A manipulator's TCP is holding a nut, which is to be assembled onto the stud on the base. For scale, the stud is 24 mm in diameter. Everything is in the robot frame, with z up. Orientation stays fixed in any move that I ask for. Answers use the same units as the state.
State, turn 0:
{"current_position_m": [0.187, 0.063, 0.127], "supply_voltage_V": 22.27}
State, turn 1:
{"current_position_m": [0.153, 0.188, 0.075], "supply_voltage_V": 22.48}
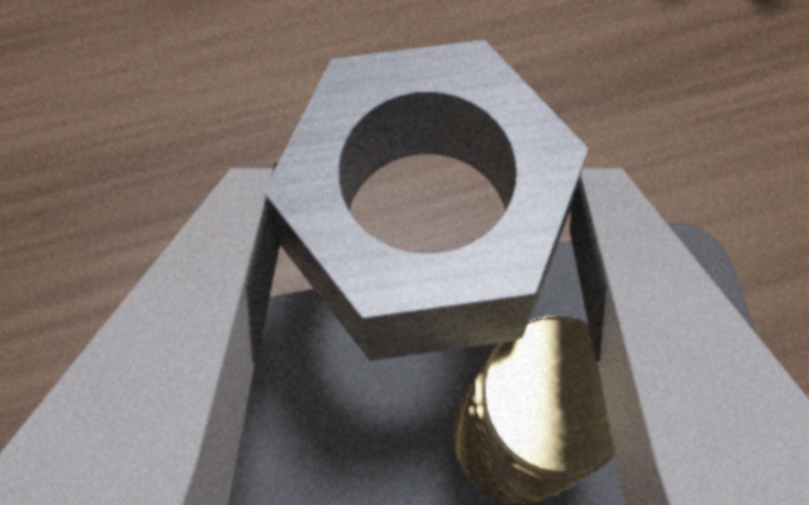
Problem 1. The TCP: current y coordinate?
0.188 m
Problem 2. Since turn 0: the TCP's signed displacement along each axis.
[-0.034, 0.125, -0.052]
